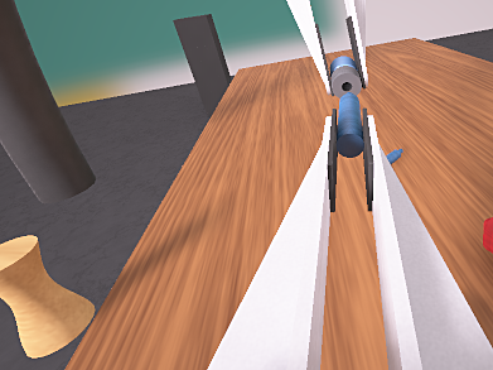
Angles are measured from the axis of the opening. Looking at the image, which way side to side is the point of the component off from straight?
Right
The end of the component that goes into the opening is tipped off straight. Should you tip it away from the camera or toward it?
toward
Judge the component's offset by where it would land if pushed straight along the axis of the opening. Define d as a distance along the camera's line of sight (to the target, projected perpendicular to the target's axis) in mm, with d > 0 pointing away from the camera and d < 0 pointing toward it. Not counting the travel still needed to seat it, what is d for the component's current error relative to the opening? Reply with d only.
2.2
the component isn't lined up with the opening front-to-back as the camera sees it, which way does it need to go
forward, toward the camera
